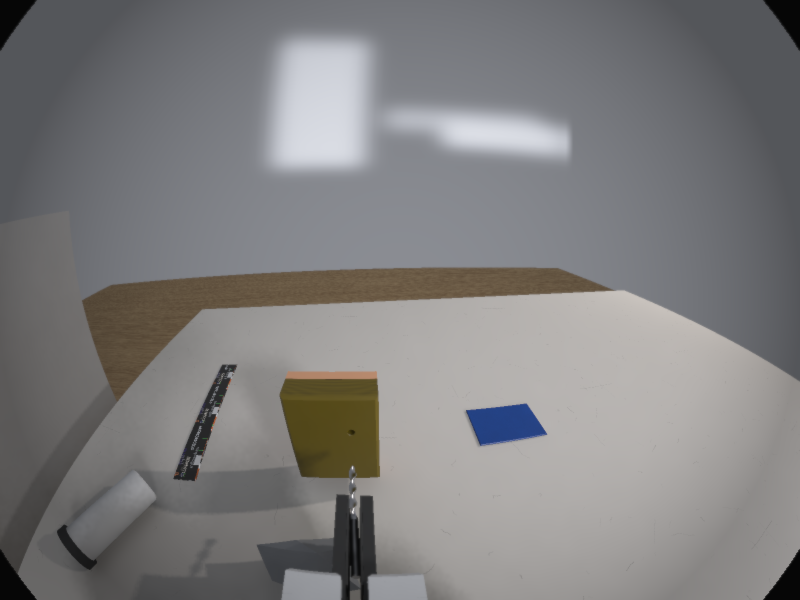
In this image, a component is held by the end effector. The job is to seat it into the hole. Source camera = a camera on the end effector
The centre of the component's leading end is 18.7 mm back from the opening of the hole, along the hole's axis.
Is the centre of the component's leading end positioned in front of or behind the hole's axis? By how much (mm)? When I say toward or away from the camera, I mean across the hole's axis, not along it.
behind, 2.5 mm
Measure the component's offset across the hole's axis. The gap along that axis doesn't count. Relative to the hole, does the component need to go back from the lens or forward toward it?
Forward toward the lens, 2.5 mm.
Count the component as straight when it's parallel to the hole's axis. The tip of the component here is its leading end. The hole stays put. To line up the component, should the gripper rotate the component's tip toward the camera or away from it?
Rotate the tip 8° toward the camera.
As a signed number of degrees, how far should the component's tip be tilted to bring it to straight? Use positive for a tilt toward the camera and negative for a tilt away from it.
+8°
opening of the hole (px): [351, 432]
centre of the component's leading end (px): [352, 468]
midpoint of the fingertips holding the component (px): [354, 512]
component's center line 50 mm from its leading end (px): [356, 577]
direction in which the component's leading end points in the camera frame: [-0.14, -0.19, 0.97]
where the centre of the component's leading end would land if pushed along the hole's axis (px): [352, 436]
